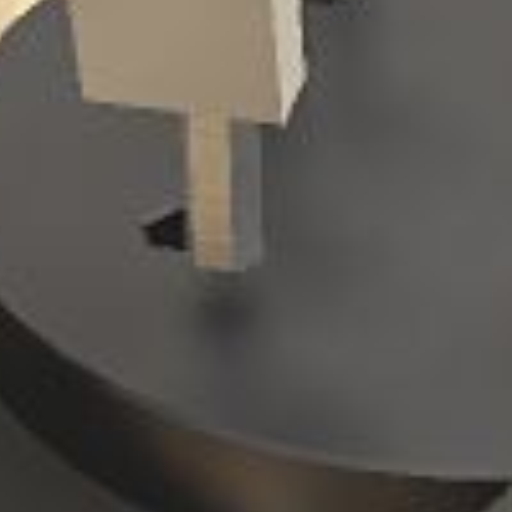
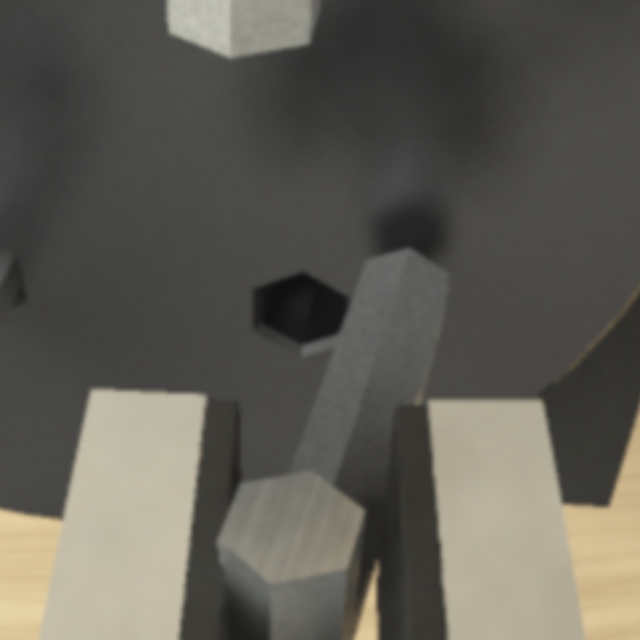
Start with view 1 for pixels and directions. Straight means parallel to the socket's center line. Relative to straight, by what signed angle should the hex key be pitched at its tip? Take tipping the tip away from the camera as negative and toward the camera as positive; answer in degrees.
-7°
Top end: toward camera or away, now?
away
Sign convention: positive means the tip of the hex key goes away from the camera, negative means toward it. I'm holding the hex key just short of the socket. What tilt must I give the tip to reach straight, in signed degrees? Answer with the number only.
7
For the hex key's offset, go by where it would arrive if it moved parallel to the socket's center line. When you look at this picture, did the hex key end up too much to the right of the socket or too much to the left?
right
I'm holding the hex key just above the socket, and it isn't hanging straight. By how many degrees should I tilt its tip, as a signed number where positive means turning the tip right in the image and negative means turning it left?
2°
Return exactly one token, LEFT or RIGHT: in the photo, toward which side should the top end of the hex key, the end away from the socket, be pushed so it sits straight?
LEFT
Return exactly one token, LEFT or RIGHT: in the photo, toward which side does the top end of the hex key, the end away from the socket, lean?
RIGHT
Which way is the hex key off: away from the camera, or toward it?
toward
